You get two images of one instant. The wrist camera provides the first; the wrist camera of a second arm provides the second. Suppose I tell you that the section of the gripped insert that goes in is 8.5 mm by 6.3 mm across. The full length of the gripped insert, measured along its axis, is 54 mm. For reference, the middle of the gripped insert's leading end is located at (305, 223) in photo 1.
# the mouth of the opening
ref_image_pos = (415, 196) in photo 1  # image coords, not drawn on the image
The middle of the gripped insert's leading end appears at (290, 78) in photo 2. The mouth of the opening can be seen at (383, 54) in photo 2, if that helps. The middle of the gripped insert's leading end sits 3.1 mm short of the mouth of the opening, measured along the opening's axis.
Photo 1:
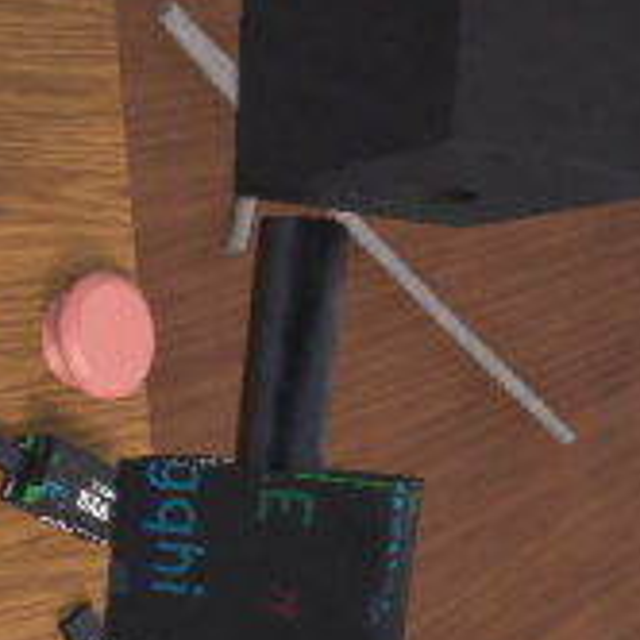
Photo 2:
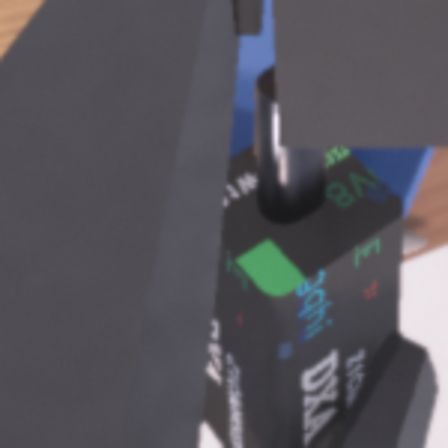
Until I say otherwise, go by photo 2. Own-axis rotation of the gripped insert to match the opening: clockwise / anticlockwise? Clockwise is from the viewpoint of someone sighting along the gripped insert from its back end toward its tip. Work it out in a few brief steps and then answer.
Across its tip, its midline runs from (261, 93) to (318, 63)
Matched to the opening, that would run from (255, 77) to (326, 78)
So it's rolled about 41° clockwise
Final answer: anticlockwise
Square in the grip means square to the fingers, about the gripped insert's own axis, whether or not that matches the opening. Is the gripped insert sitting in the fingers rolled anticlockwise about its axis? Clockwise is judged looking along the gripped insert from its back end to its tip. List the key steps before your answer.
Across its tip, its midline runs from (261, 93) to (318, 63)
Square in the fingers, that would run from (269, 98) to (311, 58)
So it's rolled about 16° anticlockwise
Final answer: yes
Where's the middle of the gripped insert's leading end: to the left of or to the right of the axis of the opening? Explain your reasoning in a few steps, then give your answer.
Tip at (290, 78), opening at (383, 54)
Gap along the axis ≈ 3.1 mm
Pushed straight in, it lands at (289, 54)
Its miss has a component of 93.9 px to the left
Scale that way ≈ 9.16 px/mm
Offset = 93.9 / 9.16 = 10.3 mm
Final answer: left
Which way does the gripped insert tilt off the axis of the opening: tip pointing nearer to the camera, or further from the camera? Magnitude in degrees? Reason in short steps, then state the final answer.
Tip at (290, 78)
50 mm back along its center line: (294, 390)
If it were straight, that would be at (304, 414)
The difference has a component of 23.6 px further from the camera
At about 7.19 px/mm, that's 23.6 / 7.19 = 3.3 mm
Its back end leans asin(3.3 / 50) = 4° that way, so its tip points nearer to the camera
Final answer: nearer, 4 degrees
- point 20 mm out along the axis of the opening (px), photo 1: (400, 463)
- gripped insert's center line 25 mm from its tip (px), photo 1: (267, 566)
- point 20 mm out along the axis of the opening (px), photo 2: (384, 202)
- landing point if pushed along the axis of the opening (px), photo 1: (307, 179)
